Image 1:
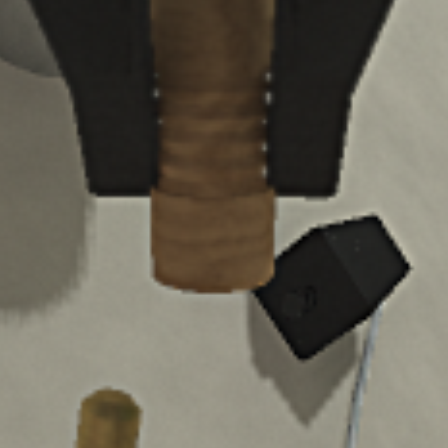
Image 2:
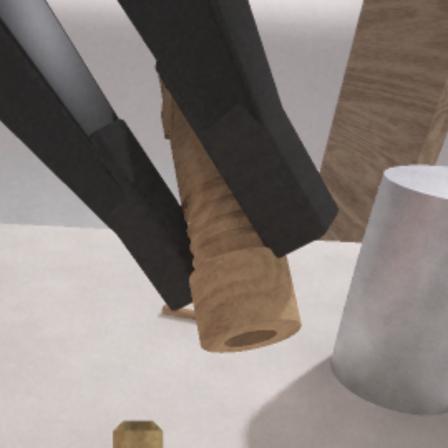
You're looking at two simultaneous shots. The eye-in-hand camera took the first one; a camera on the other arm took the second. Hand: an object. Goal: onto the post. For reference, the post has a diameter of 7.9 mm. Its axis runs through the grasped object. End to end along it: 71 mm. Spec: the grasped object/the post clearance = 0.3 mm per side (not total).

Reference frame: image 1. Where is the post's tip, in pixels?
[113, 396]

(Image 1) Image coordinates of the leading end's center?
[212, 275]

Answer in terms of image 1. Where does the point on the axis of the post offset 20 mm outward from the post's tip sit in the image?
[135, 238]

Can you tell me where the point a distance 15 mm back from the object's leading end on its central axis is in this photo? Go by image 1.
[212, 157]

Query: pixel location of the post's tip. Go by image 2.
[137, 420]

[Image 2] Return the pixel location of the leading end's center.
[250, 338]

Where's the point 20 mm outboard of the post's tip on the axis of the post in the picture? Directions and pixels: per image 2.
[137, 295]

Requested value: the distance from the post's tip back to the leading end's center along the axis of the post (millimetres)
13

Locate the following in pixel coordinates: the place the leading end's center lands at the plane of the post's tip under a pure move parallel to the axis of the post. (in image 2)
[251, 420]

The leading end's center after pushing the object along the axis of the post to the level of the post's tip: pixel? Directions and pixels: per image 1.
[196, 369]

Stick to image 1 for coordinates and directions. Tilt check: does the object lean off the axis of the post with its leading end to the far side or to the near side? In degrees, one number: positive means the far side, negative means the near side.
2

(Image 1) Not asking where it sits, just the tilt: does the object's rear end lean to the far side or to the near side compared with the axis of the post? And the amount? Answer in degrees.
2° to the near side

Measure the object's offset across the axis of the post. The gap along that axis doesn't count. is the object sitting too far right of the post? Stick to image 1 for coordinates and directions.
yes

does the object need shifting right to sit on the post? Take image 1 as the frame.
no

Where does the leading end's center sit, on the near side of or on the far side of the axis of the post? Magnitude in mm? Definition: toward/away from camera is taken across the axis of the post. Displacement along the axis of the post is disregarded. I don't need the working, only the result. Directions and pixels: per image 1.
15 mm to the far side

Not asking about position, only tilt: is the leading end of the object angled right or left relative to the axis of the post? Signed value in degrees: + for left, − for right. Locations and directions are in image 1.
-10

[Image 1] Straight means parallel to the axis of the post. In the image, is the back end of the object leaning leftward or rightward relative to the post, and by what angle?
Leftward, 10°

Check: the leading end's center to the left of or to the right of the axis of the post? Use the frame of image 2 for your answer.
Right
